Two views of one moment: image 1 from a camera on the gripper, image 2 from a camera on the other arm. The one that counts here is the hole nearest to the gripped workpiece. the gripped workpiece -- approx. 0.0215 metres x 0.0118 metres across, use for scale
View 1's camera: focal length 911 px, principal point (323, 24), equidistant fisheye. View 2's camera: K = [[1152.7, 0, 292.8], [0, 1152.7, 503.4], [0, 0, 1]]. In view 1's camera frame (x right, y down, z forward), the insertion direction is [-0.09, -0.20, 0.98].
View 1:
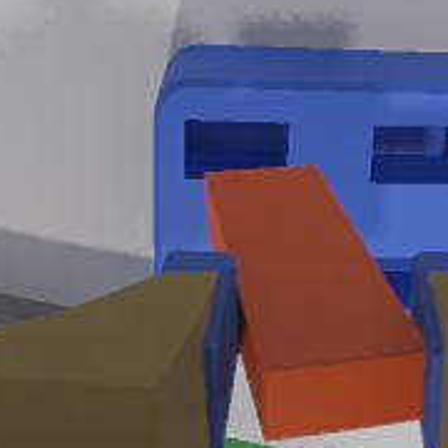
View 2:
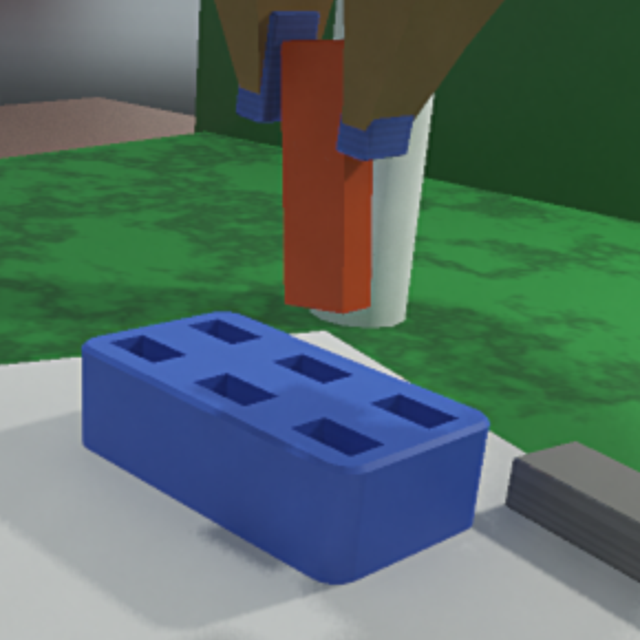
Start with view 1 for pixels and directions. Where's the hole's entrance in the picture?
(236, 151)

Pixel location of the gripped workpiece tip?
(260, 195)

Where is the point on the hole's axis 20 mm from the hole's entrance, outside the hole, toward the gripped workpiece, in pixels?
(236, 182)

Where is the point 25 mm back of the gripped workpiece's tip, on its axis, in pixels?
(283, 251)

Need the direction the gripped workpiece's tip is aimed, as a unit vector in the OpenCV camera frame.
[-0.22, -0.21, 0.95]

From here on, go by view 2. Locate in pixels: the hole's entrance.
(337, 436)

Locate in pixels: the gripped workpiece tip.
(327, 305)

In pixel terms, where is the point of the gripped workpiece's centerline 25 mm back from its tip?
(327, 213)

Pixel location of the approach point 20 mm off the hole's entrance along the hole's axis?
(343, 372)

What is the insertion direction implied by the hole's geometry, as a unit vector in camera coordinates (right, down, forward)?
[-0.08, 0.89, 0.45]

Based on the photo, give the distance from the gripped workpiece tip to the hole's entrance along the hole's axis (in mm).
39.1

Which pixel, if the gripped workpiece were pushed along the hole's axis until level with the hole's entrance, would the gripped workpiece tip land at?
(315, 434)

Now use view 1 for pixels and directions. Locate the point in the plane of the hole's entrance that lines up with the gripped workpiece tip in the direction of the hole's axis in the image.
(255, 132)

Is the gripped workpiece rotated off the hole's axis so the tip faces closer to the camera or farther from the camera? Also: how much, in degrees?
1 deg closer

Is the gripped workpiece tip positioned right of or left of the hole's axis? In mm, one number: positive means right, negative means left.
4.7

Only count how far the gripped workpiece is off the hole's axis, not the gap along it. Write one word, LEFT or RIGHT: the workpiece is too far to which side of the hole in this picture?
RIGHT

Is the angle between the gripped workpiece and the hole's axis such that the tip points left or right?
Left

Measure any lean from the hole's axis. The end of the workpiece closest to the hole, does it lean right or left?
It leans left.

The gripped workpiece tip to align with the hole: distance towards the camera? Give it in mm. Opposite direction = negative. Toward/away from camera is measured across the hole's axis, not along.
-4.4

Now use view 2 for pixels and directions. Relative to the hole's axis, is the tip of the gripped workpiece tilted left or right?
Right

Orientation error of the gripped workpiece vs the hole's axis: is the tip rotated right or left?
Right
